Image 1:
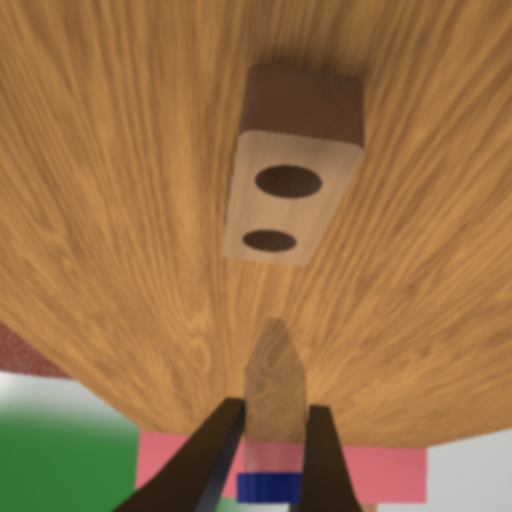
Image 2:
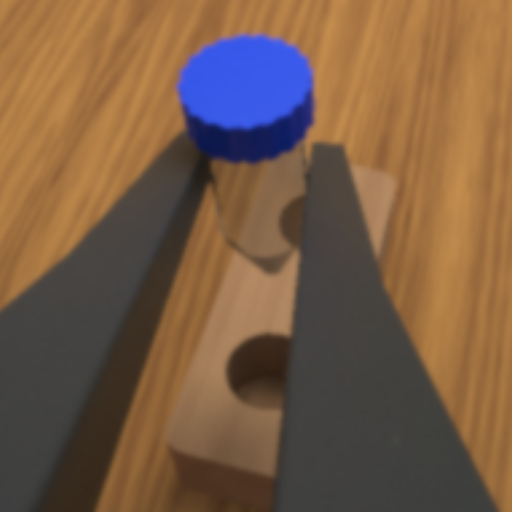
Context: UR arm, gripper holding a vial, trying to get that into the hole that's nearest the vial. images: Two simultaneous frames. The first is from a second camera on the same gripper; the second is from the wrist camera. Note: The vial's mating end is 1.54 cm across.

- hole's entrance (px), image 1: [288, 182]
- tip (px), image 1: [274, 319]
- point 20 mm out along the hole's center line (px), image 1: [284, 247]
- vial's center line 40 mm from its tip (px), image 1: [276, 477]
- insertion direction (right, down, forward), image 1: [0.04, -0.95, 0.31]
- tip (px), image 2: [272, 266]
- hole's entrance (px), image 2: [270, 370]
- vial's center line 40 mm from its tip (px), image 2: [249, 110]
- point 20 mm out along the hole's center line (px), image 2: [268, 323]
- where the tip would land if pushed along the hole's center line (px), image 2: [276, 371]
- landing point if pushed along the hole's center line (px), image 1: [283, 182]
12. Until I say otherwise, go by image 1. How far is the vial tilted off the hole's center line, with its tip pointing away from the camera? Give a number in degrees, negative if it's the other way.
0
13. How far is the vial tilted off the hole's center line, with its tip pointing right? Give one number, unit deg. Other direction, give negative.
-4
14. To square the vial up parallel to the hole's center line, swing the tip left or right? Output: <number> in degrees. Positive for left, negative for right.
-4
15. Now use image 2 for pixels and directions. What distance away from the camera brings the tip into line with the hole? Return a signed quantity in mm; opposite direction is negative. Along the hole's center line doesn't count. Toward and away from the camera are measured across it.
0.2
